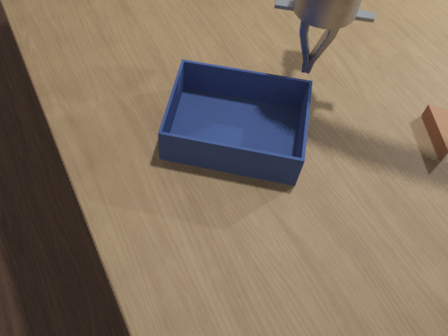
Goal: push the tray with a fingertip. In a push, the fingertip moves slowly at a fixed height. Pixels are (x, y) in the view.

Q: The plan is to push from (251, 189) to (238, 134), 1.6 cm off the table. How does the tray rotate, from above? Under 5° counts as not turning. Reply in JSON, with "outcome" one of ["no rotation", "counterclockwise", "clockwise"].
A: {"outcome": "no rotation"}
